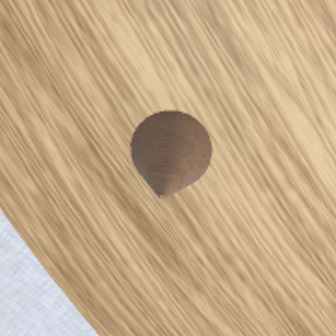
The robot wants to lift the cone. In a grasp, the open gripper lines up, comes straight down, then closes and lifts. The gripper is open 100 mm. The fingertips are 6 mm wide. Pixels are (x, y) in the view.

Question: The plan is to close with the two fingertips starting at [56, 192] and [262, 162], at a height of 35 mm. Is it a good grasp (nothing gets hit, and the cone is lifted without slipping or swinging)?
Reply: Yes
